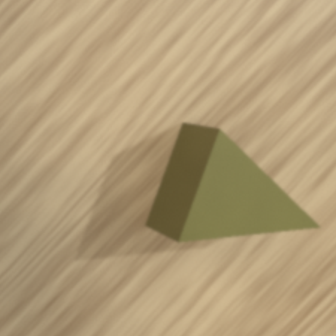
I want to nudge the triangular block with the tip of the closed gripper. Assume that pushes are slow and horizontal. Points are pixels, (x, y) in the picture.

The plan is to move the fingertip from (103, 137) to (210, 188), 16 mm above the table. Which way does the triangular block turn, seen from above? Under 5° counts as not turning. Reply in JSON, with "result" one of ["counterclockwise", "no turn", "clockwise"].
{"result": "no turn"}

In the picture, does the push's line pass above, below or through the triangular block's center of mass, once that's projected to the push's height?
Through it

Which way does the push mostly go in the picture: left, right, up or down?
right
